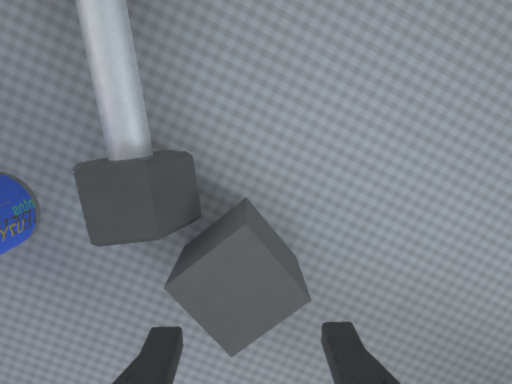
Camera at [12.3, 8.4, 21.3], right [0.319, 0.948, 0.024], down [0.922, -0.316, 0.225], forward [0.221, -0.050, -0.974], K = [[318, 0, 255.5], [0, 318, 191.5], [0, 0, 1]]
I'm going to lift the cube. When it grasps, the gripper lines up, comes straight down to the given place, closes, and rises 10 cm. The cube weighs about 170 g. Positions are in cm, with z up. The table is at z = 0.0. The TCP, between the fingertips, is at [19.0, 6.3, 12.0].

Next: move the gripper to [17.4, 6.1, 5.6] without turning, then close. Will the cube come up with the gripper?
No

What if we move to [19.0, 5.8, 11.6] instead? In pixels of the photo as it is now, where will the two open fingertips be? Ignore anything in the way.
[172, 333] and [305, 329]

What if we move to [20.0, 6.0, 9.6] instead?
[198, 319] and [308, 316]

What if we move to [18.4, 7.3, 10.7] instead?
[211, 290] and [336, 287]

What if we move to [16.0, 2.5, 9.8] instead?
[75, 262] and [195, 259]
